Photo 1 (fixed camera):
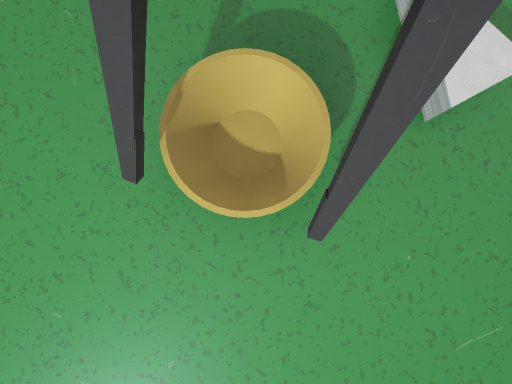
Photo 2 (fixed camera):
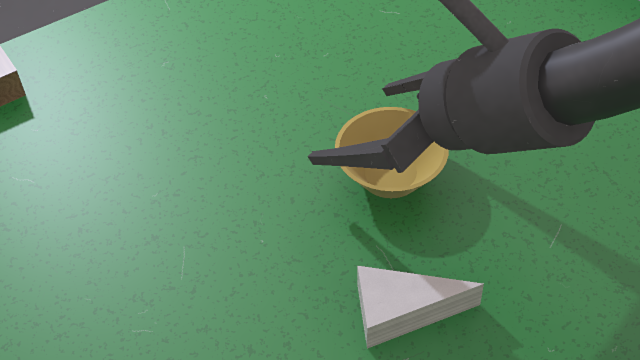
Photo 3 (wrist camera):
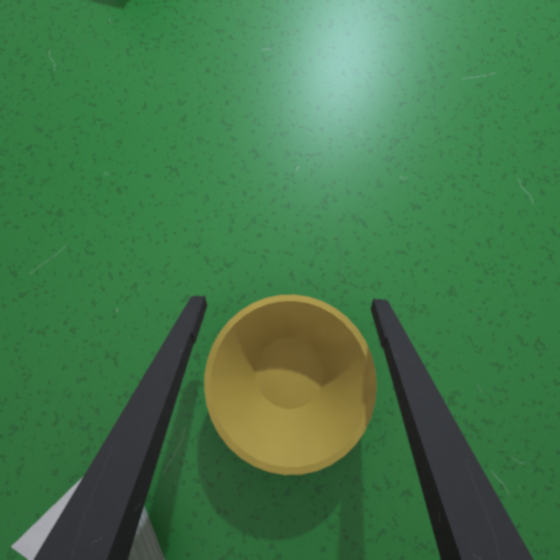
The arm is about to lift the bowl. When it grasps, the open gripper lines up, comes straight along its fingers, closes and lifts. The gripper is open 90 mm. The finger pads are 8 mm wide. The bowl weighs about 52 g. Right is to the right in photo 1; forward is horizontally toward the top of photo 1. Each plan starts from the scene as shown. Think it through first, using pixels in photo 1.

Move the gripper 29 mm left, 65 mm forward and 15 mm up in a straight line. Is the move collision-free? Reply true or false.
Path of the gripper's tip: (223, 206) to (160, 70)
Height above the table: 36 mm to 52 mm
Nothing is in the way.
Answer: true

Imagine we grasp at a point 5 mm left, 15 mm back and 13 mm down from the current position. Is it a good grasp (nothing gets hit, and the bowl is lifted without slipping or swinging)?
Open fingertips: (139, 210) and (295, 259)
Their height above the table: 23 mm
Way in: clear.
The fingers overlap it by 22 mm from their tips.
They meet a corner or a slope.
That's too steep for friction to hold.
Answer: No
